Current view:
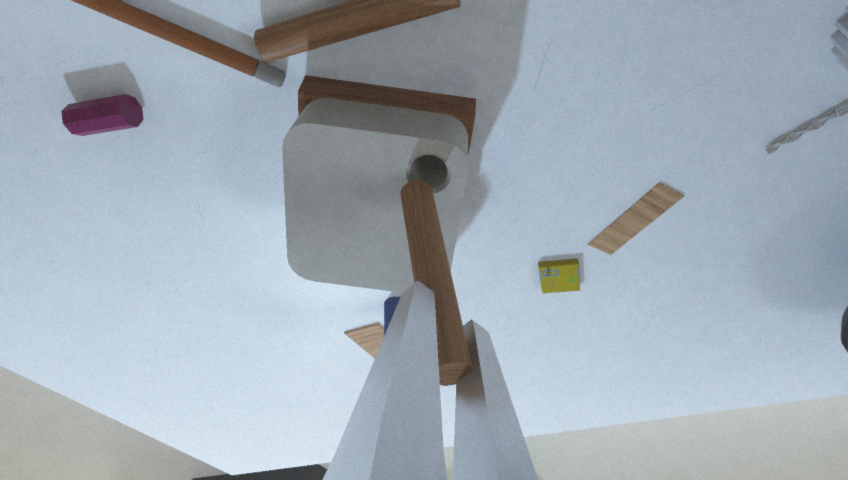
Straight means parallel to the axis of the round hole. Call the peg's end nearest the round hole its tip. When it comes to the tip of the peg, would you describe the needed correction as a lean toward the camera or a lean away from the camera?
Away
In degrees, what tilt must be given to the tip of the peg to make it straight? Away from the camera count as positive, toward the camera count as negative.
+10°
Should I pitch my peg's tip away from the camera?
Yes.
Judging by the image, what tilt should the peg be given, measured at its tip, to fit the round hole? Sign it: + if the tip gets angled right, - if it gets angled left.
13°
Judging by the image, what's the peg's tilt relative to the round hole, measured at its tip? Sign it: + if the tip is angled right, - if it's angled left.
-13°
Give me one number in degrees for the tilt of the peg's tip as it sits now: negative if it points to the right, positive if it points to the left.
+13°
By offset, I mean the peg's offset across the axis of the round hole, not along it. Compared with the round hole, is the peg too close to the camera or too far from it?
Too far
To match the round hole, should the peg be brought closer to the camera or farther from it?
Closer
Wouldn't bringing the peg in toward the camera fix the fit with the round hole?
Yes
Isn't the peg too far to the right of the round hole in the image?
No
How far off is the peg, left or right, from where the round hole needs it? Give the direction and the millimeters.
3.8 mm left
